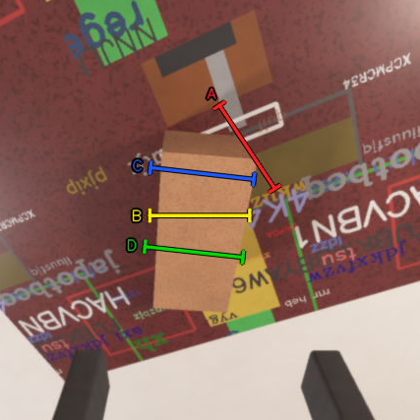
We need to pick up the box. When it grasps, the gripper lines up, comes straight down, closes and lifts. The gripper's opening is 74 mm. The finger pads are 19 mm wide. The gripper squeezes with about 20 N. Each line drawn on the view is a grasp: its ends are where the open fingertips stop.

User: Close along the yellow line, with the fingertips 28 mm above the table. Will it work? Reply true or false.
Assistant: true
